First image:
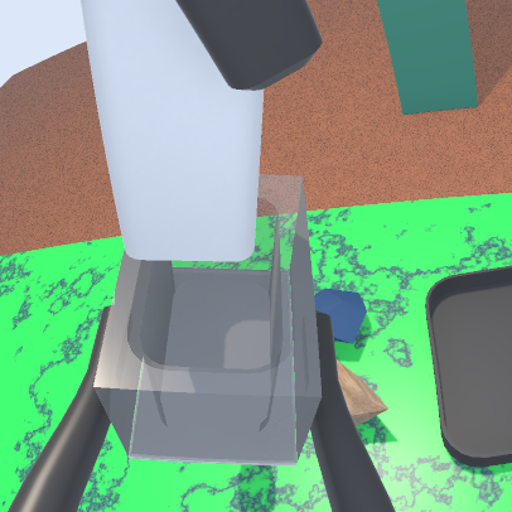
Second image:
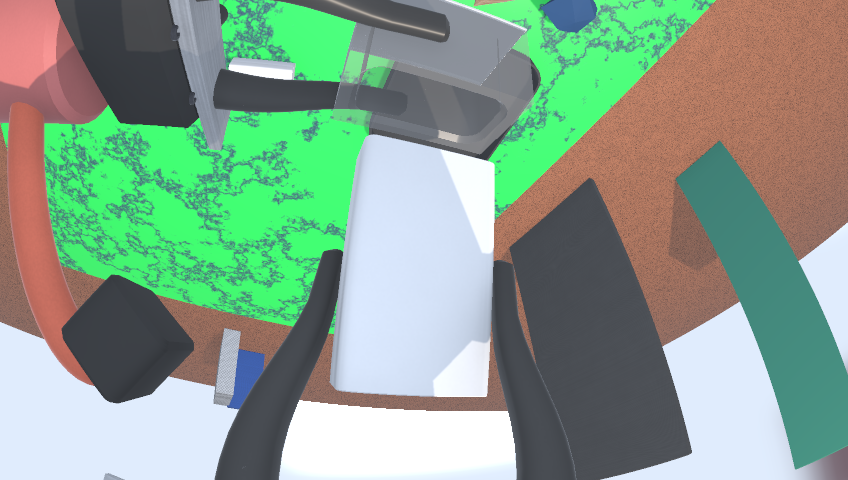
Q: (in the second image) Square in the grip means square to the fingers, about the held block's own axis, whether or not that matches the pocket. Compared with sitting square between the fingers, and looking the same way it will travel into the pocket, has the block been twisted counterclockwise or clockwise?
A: clockwise
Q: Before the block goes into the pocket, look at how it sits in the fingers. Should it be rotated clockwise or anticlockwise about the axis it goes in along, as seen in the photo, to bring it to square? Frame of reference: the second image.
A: It should be rotated anticlockwise.
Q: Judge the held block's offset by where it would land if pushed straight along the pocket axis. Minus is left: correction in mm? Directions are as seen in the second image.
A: -0.8 mm
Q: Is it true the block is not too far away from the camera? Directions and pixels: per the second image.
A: Yes
